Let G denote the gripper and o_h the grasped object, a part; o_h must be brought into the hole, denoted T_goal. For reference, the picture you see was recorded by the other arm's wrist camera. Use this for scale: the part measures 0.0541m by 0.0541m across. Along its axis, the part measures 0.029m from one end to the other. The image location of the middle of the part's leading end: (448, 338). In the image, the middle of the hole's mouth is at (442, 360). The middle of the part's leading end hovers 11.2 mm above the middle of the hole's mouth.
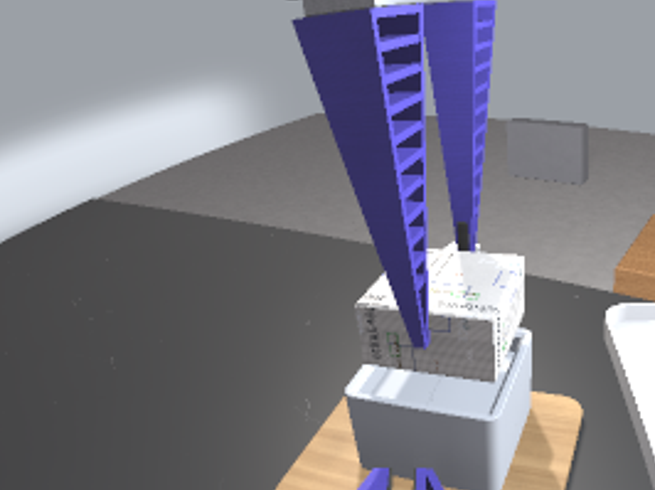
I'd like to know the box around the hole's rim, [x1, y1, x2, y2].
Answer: [356, 320, 521, 411]
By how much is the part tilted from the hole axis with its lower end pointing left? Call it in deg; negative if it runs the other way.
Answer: 0
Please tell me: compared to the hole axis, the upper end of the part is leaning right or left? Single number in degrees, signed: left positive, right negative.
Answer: 0
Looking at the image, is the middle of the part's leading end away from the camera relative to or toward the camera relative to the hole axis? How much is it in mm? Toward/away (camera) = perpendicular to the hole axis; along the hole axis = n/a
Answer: away, 0.1 mm
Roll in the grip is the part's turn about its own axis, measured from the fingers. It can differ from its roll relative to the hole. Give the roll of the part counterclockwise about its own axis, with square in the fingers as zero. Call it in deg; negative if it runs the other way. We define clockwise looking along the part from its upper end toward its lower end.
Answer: 0
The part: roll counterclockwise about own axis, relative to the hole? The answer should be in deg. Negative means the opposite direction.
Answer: 1
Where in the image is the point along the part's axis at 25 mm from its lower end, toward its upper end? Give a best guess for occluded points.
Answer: (444, 285)
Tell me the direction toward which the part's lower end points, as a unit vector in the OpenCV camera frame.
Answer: [0.07, 0.86, 0.51]
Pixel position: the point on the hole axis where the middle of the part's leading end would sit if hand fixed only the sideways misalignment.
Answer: (440, 338)
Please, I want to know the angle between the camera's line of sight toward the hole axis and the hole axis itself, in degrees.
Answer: 55°
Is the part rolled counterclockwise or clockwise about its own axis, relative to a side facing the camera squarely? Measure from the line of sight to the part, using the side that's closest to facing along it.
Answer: clockwise
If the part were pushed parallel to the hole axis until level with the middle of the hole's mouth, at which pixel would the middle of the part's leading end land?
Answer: (450, 359)
